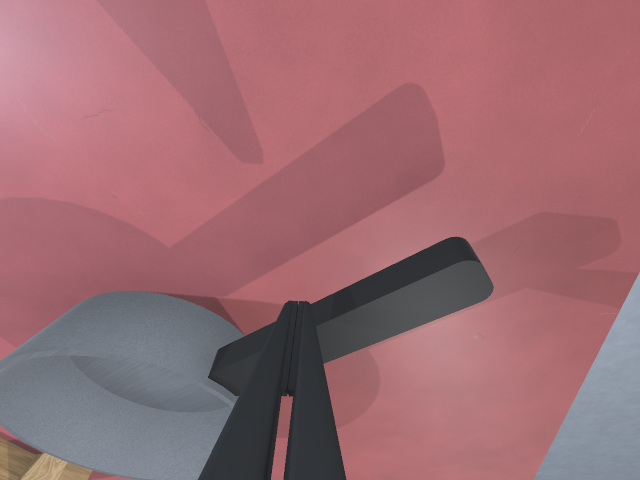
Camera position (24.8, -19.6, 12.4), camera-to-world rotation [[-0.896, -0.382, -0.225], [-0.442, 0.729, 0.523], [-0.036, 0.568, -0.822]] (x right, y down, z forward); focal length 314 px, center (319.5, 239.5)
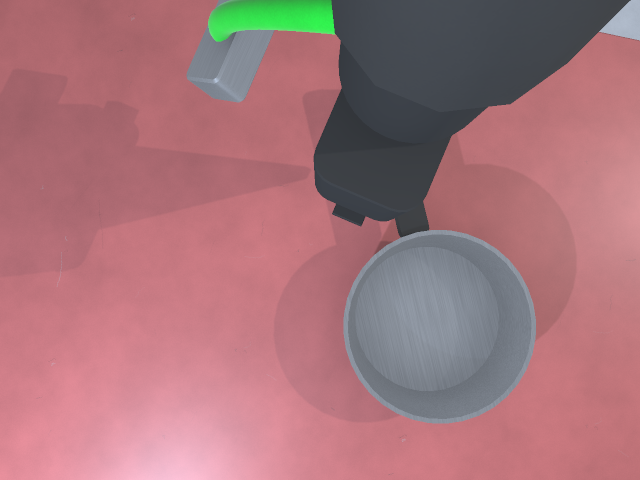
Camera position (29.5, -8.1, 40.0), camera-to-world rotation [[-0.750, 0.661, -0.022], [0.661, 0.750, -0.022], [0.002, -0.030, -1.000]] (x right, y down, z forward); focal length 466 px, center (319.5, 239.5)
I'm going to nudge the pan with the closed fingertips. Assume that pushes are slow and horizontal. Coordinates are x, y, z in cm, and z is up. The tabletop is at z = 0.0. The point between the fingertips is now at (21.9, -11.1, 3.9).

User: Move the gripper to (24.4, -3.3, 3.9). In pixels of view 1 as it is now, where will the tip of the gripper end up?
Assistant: (189, 384)

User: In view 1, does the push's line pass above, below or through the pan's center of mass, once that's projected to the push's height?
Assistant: Through it

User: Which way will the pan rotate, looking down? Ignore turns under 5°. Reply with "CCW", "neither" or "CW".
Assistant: neither
